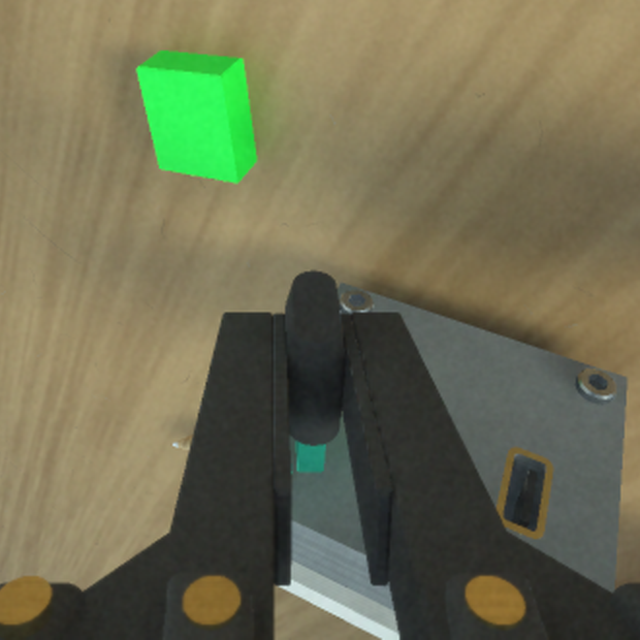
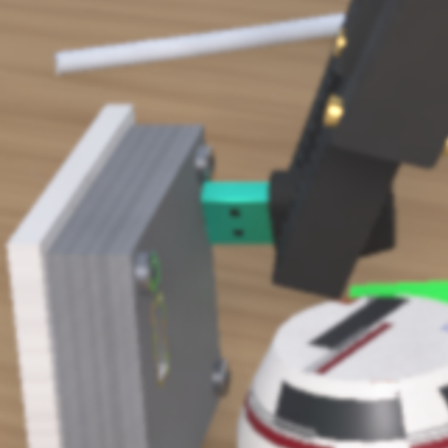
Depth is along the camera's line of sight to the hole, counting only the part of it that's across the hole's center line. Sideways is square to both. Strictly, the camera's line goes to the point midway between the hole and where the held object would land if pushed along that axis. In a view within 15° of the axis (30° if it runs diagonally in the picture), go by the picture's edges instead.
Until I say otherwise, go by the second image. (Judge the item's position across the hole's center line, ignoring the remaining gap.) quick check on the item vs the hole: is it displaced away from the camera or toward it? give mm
away from the camera, 29.4 mm

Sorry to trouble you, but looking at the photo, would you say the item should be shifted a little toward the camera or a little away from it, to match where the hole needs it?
toward

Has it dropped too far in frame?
No

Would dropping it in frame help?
Yes

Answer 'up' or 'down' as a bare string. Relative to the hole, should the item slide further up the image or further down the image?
down
